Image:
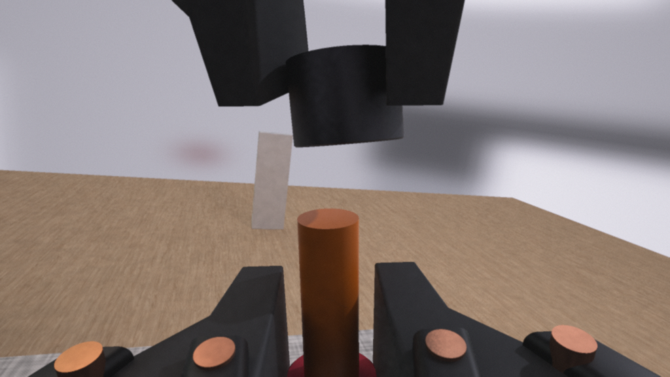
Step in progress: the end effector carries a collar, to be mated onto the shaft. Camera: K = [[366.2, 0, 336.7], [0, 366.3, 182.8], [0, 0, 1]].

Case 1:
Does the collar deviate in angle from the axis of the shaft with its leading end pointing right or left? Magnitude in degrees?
right, 3.9°
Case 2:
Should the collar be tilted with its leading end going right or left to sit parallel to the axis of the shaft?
left
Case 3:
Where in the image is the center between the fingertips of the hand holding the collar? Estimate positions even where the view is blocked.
(341, 91)
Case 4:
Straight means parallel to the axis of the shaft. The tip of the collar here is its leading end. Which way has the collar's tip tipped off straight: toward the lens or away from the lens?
Toward the lens, by 6.4°.
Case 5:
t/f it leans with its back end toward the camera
false
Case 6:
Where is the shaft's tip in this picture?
(328, 217)
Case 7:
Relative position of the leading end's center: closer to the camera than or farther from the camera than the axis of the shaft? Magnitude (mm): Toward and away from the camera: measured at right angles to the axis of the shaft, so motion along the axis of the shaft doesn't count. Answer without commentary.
farther, 8 mm
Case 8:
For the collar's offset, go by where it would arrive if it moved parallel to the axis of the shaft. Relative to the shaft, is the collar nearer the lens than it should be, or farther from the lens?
Farther
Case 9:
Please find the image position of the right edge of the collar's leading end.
(403, 138)
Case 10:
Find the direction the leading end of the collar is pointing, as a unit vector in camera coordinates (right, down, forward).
[0.08, 0.99, 0.13]
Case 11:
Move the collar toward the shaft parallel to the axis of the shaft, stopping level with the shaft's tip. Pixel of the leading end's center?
(349, 203)
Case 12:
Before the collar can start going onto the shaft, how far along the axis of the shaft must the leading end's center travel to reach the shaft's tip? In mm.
11 mm
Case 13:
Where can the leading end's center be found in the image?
(348, 142)
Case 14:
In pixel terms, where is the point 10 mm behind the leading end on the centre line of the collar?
(344, 84)
